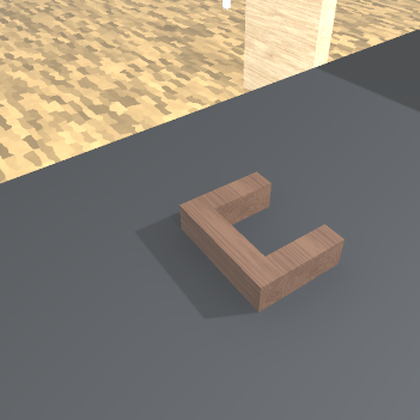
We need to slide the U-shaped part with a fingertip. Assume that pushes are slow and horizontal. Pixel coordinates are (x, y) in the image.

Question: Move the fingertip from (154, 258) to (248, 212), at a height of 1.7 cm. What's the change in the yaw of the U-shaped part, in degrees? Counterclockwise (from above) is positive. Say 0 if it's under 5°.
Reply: -30
